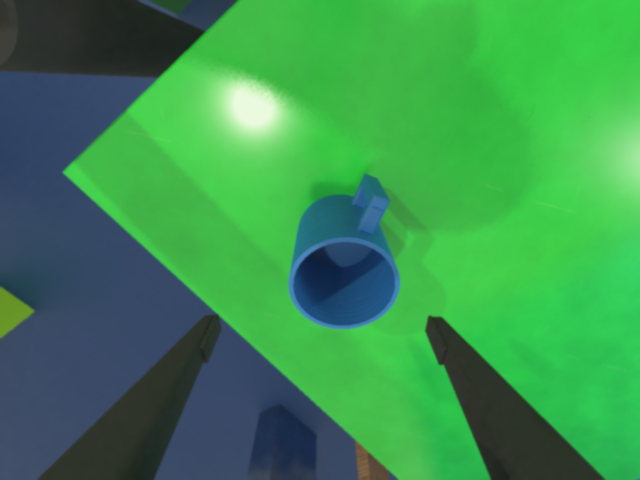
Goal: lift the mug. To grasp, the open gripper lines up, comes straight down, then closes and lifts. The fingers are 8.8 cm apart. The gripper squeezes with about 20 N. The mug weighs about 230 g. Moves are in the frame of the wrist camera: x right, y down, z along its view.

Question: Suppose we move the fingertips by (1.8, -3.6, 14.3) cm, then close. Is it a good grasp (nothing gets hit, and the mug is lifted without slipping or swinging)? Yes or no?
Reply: Yes
